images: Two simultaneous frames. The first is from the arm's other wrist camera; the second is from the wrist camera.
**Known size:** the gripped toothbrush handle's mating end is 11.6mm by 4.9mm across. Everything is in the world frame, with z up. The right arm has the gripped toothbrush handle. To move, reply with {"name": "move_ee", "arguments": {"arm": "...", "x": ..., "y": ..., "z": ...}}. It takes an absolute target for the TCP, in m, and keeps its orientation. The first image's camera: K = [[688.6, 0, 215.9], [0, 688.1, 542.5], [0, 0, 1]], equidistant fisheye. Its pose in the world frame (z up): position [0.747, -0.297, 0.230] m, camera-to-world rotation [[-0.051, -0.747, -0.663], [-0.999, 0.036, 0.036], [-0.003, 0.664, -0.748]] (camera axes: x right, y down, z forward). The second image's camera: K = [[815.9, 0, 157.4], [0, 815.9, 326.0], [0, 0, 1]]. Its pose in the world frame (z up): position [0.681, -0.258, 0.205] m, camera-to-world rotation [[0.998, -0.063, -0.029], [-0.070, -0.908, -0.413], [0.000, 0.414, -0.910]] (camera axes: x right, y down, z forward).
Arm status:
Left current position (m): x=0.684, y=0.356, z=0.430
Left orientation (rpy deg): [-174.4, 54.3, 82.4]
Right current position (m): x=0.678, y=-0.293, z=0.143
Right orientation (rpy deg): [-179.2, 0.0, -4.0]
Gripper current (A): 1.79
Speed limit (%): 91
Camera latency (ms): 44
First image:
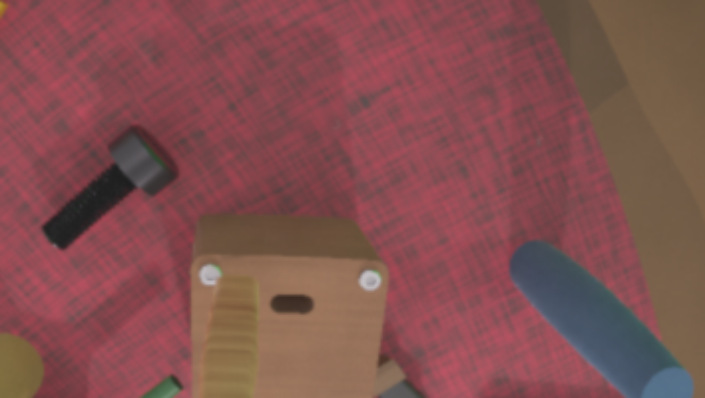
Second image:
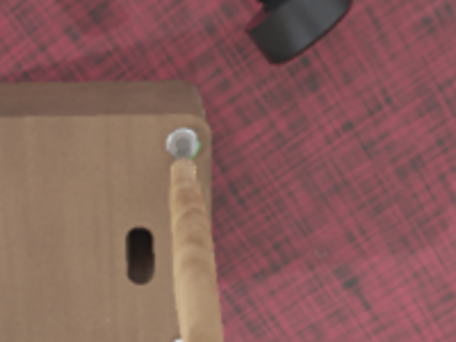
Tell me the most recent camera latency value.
44 ms
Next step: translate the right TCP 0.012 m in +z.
{"name": "move_ee", "arguments": {"arm": "right", "x": 0.678, "y": -0.293, "z": 0.155}}
